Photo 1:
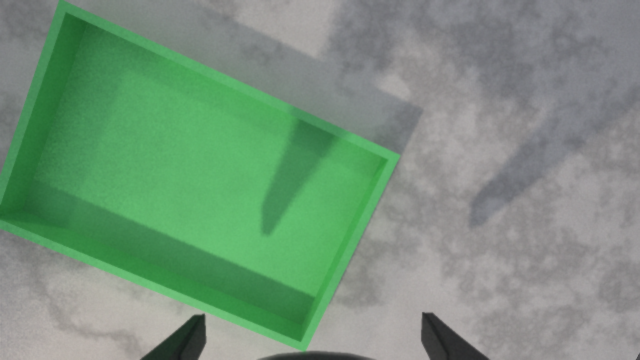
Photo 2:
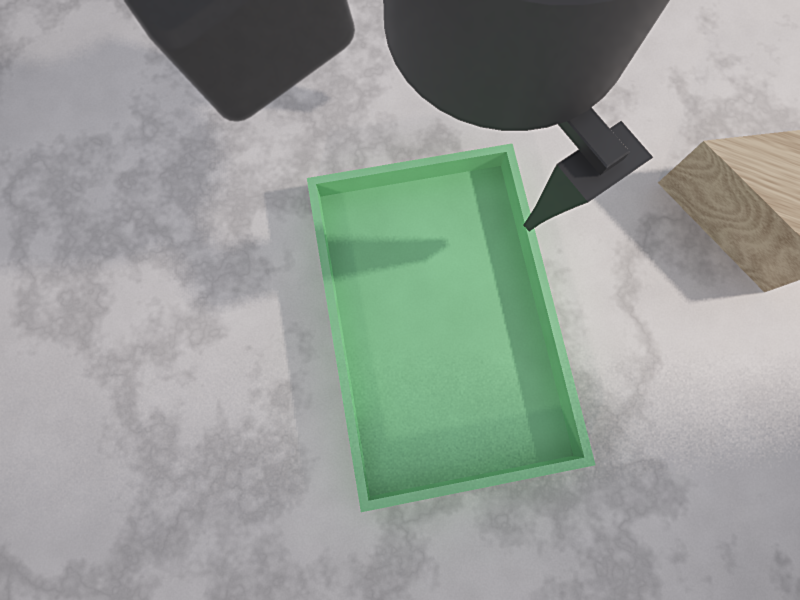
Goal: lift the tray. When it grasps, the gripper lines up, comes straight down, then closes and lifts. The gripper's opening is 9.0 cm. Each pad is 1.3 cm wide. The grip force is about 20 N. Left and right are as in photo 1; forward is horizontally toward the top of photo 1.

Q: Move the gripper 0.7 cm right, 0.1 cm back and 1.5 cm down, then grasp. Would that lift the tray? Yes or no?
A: No

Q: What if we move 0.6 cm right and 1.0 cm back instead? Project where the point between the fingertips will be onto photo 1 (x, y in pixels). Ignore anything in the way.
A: (328, 348)

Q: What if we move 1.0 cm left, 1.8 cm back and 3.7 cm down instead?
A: (295, 321)
